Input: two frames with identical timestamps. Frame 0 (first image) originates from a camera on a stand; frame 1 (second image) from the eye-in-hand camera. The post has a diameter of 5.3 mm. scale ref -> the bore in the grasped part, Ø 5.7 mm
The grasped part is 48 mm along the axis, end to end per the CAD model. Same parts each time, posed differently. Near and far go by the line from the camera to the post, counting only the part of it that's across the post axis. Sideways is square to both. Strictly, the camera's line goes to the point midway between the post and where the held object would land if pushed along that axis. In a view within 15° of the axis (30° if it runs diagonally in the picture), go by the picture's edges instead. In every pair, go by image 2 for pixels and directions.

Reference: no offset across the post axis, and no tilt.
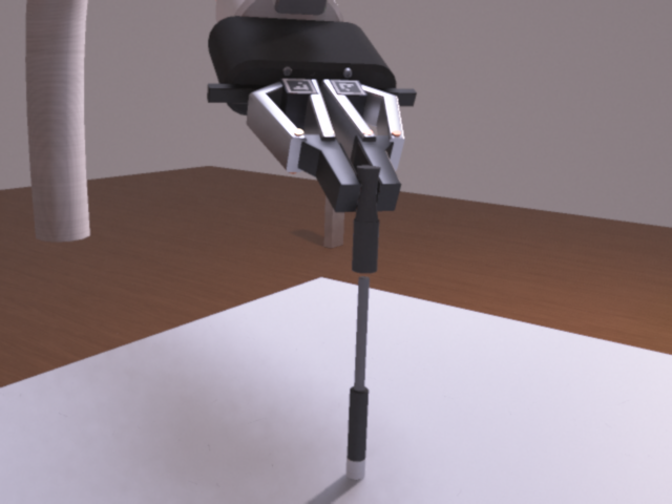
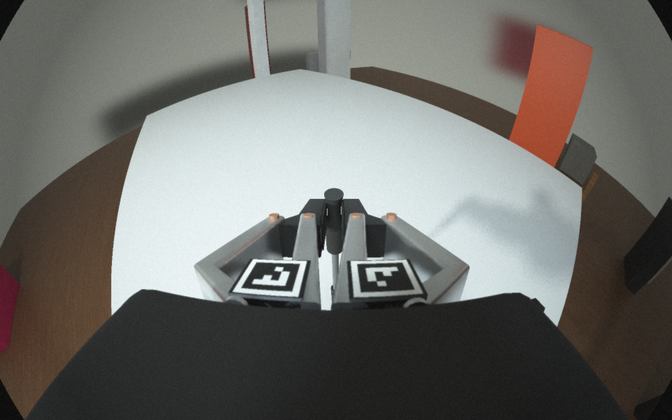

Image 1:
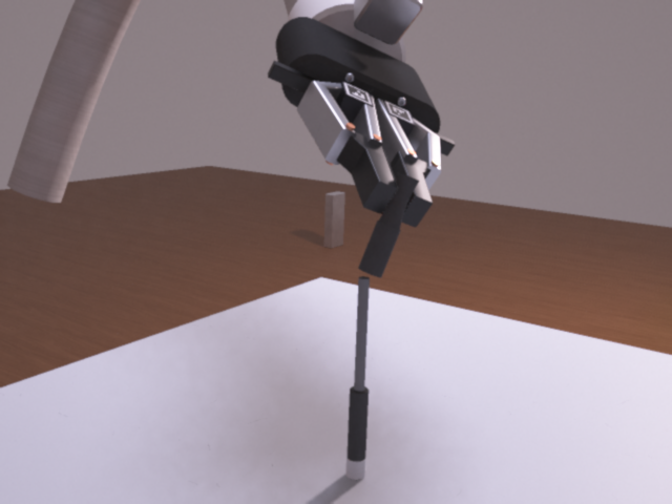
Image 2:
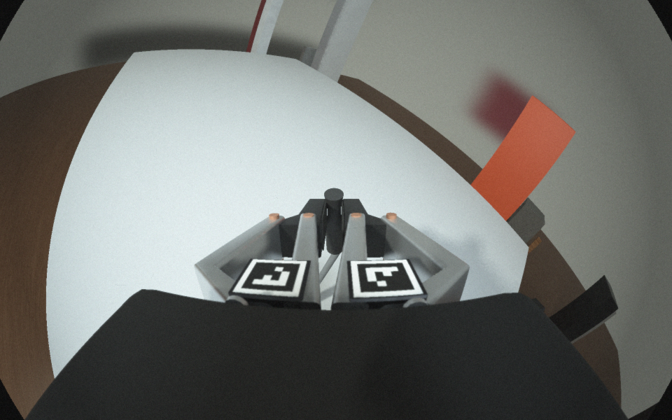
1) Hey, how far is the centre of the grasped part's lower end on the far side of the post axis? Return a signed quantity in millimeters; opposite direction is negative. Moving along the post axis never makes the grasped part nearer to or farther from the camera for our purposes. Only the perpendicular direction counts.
-1.1
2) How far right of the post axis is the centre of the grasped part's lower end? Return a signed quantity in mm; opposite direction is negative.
-2.5
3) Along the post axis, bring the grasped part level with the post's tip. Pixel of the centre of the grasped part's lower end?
x=334, y=249
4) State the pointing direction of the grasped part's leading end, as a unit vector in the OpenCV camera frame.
[0.01, 0.73, 0.68]
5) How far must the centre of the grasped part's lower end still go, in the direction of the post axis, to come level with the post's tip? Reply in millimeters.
2.2 mm

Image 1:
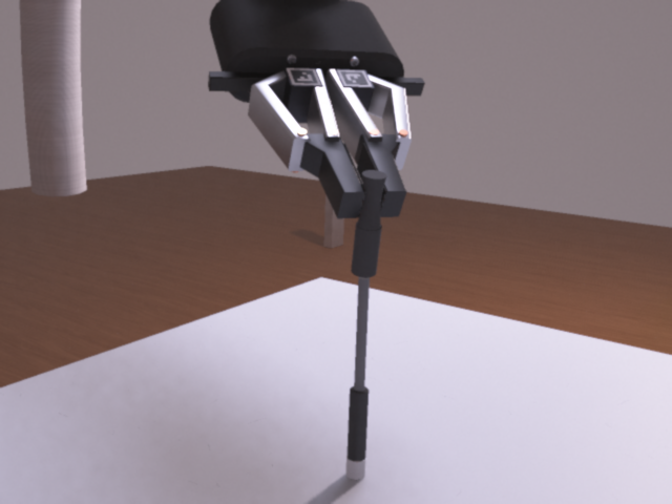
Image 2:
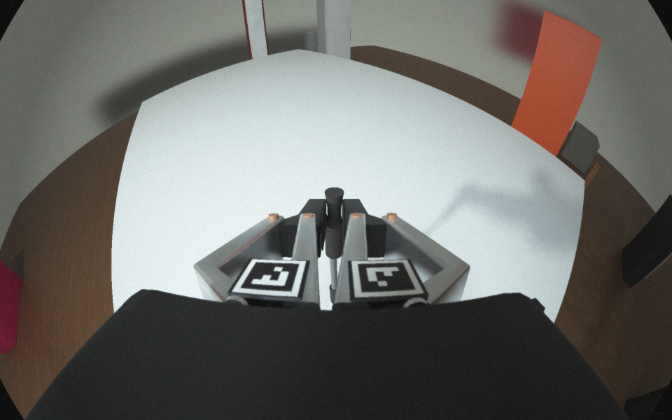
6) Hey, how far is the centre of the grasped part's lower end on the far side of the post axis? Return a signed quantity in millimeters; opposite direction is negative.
0.9
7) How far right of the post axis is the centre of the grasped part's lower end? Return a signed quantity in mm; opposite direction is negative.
0.8
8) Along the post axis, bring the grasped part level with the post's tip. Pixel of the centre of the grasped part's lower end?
x=334, y=255
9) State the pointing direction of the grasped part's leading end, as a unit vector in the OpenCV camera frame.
[-0.01, 0.81, 0.58]
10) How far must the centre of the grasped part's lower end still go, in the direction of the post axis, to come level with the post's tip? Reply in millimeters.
3.0 mm

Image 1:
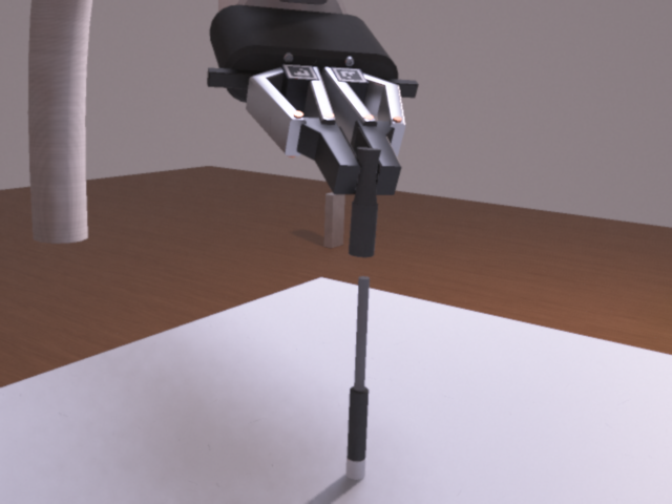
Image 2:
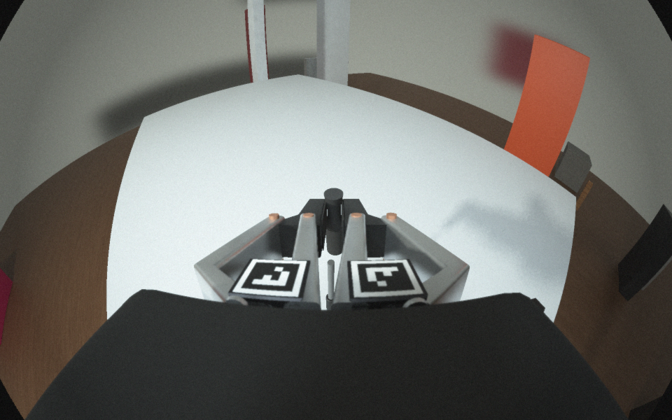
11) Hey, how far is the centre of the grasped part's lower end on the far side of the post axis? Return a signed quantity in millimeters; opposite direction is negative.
3.0
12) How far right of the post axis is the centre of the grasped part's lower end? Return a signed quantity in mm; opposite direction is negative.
3.0
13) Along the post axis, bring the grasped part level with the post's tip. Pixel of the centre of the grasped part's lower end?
x=335, y=259
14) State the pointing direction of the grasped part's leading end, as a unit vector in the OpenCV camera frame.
[0.02, 0.74, 0.67]
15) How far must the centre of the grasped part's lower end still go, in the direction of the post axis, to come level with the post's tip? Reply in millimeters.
12.0 mm
